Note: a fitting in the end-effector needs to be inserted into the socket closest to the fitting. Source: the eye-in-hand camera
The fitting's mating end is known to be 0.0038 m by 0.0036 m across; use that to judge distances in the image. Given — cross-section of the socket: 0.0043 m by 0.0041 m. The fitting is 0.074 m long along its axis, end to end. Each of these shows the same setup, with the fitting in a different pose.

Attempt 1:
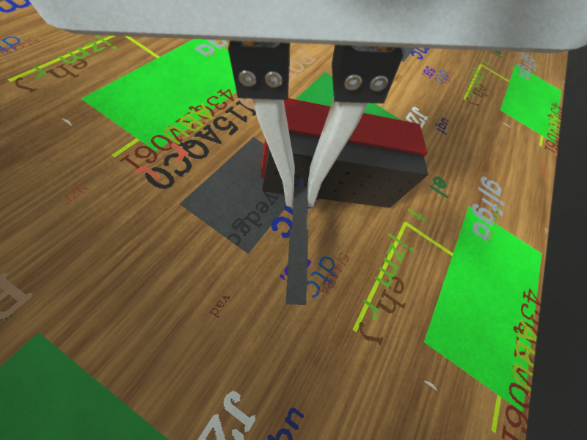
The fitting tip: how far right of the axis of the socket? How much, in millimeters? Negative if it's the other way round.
-0.9
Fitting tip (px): (301, 179)
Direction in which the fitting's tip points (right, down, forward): [0.05, -0.94, 0.33]

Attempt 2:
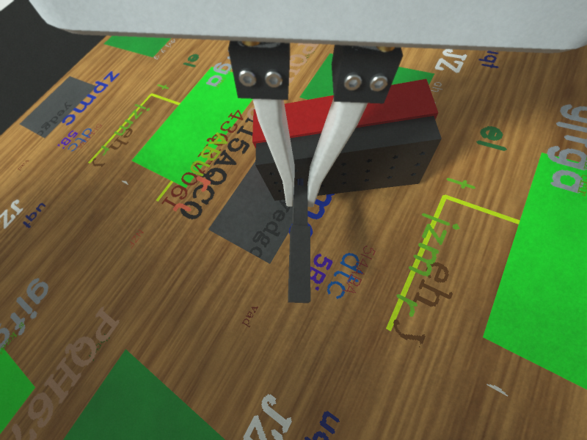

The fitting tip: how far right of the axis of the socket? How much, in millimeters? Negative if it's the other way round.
3.1
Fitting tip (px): (300, 179)
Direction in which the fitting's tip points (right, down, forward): [0.02, -0.90, 0.43]

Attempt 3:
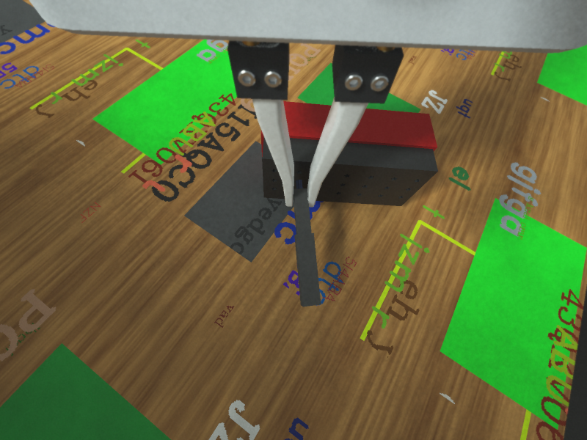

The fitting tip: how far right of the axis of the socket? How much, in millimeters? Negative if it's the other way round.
0.0
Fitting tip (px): (298, 180)
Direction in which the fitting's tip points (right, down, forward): [-0.09, -0.99, 0.15]

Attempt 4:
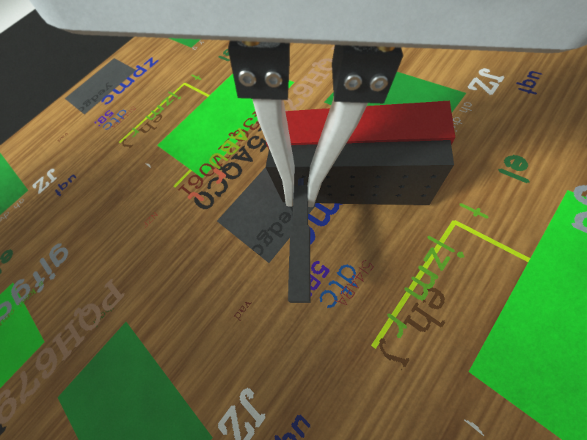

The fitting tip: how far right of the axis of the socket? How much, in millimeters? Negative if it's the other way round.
-1.7
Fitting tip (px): (300, 179)
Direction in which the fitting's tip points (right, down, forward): [0.02, -0.90, 0.43]

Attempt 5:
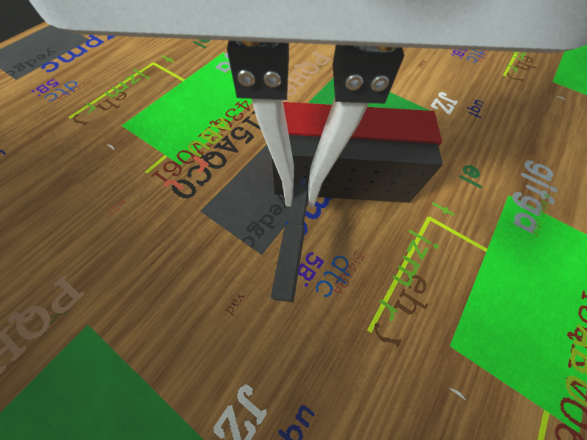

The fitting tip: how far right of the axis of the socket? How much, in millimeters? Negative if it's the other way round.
-1.8
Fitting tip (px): (303, 179)
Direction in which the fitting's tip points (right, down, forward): [0.16, -0.89, 0.43]

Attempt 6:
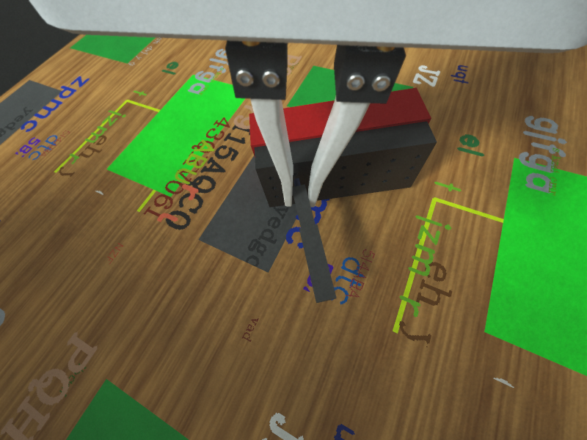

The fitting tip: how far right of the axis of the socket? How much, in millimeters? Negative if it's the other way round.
0.4
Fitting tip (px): (296, 179)
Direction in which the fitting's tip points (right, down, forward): [-0.20, -0.90, 0.39]

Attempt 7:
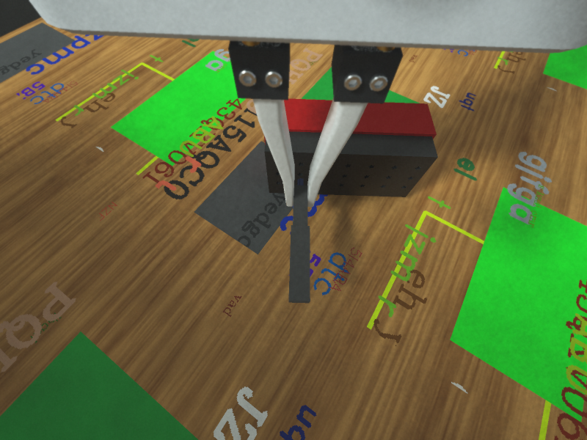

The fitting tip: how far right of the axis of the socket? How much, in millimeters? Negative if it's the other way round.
0.0
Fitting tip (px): (300, 179)
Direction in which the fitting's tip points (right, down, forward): [0.02, -0.90, 0.43]
